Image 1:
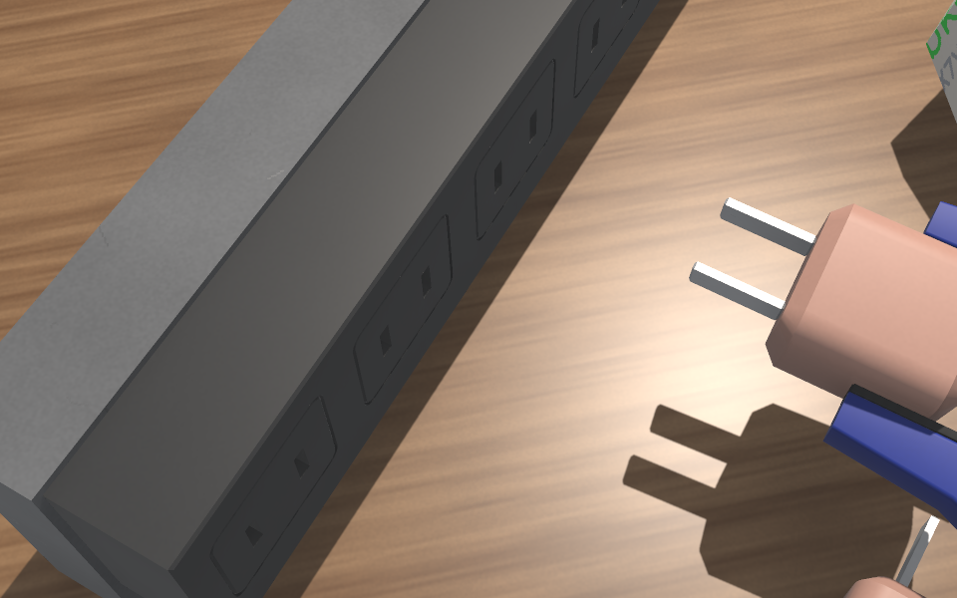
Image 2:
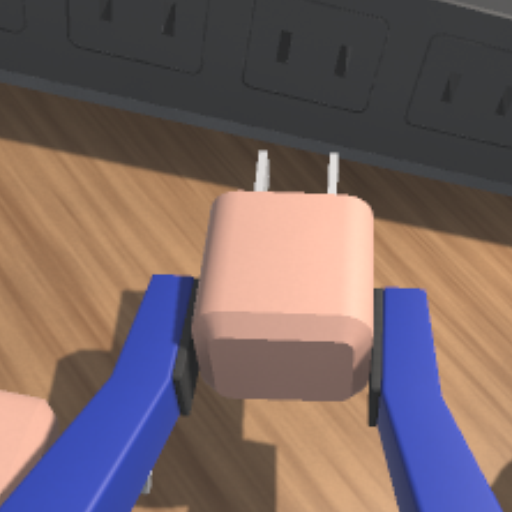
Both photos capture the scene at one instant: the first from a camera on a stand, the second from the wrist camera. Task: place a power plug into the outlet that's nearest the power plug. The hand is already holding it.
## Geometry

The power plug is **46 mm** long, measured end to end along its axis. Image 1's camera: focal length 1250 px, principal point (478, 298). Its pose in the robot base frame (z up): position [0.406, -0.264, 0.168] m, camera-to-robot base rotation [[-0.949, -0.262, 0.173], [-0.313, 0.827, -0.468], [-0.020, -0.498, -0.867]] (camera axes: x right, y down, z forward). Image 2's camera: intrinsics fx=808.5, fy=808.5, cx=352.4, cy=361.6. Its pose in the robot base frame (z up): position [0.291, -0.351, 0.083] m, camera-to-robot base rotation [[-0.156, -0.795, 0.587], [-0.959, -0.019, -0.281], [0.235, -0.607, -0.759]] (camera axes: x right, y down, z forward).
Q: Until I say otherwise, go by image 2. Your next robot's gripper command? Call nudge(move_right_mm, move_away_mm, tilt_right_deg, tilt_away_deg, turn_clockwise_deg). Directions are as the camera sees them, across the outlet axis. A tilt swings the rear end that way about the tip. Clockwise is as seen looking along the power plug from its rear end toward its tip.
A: nudge(0.1, -0.4, -2, -4, 11)
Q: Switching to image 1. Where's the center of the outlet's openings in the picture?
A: (515, 151)
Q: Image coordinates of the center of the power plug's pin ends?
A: (707, 238)
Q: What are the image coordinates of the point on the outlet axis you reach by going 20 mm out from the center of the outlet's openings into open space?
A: (617, 196)
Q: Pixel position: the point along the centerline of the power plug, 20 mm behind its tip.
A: (818, 289)
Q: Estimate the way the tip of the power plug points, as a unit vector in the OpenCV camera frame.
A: [-0.89, -0.43, 0.18]
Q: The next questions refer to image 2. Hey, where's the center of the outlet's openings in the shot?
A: (313, 54)
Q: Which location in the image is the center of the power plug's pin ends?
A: (299, 164)
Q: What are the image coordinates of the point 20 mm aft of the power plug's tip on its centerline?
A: (292, 244)
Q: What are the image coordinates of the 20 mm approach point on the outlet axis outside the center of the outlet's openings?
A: (306, 109)
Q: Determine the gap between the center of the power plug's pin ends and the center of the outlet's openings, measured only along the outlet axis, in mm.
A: 36.9
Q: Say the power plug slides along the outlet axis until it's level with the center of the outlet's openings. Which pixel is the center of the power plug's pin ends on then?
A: (313, 56)
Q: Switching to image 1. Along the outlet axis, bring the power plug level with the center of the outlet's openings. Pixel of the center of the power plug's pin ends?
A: (515, 152)
